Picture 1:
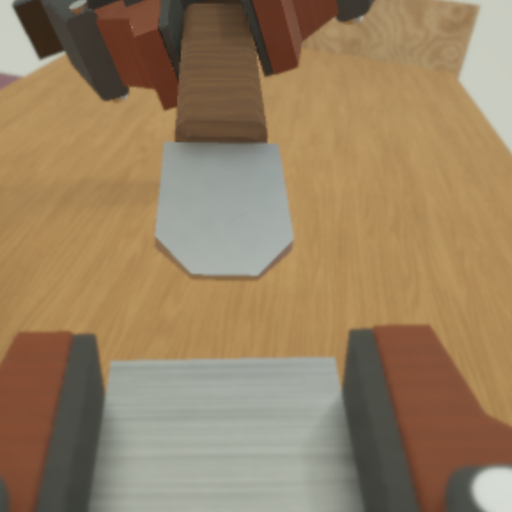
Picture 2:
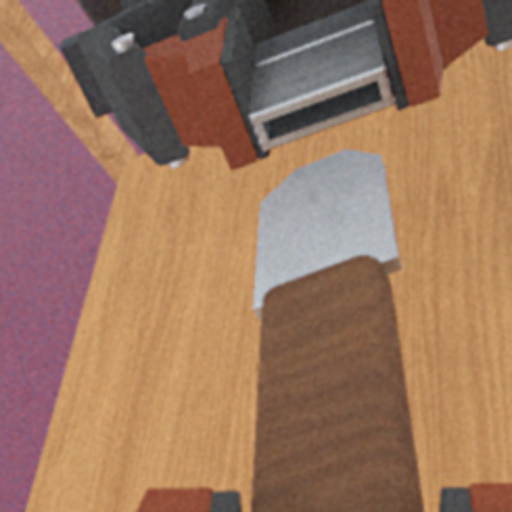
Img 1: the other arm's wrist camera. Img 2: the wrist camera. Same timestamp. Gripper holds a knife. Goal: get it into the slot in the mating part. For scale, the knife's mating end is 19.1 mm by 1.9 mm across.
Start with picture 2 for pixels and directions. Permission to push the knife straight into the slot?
No. Turn the knife 3° clockwise, as seen from its rear end. Then slide it straight in.
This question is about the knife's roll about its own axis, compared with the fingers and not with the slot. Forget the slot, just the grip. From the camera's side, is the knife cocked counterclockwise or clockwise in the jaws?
counterclockwise
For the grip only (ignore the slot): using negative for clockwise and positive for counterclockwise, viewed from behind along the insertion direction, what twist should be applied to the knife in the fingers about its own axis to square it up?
-20°
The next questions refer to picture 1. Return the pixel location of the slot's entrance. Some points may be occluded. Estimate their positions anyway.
(222, 379)
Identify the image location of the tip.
(225, 277)
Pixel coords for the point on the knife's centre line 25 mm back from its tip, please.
(222, 183)
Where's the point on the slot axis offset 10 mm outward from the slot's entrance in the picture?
(221, 321)
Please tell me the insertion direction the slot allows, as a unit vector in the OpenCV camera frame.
[-0.02, 0.64, -0.77]
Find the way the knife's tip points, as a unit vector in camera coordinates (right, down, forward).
[-0.02, 0.64, -0.77]
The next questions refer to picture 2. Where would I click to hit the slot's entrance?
(321, 111)
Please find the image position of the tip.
(320, 162)
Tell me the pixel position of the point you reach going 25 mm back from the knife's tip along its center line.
(324, 242)
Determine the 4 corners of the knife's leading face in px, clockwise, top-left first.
(294, 170), (345, 149), (347, 154), (296, 175)
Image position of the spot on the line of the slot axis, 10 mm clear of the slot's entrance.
(322, 135)
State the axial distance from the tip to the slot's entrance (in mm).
19.3
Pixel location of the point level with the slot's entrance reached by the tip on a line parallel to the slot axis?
(318, 113)
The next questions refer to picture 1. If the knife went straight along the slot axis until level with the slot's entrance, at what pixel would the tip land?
(227, 380)
